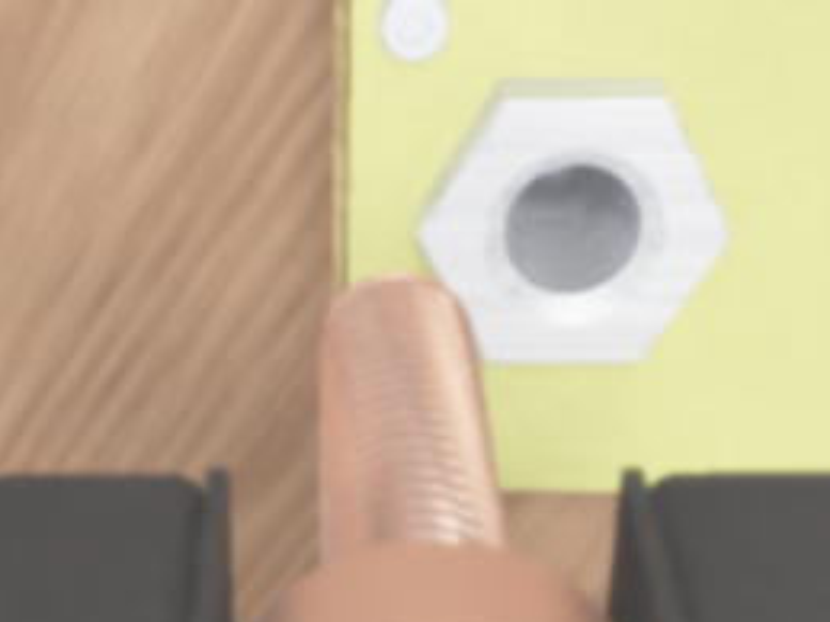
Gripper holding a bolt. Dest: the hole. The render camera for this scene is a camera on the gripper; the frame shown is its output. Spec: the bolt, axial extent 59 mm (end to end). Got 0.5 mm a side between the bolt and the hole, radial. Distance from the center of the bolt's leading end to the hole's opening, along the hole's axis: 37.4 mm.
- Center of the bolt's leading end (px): (397, 340)
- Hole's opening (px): (574, 239)
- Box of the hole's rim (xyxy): [505, 171, 644, 303]
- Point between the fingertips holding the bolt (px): (419, 603)
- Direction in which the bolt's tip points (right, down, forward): [0.02, -0.61, 0.79]
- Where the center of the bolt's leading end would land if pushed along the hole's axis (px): (385, 162)

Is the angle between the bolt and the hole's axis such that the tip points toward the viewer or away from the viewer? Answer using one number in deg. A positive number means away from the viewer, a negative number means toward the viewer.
0

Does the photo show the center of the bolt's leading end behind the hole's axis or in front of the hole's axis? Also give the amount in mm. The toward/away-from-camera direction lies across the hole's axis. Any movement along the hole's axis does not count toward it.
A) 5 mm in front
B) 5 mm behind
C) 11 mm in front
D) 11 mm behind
C

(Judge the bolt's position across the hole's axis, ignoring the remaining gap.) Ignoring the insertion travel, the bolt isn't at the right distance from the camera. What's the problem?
It's too close to the camera.
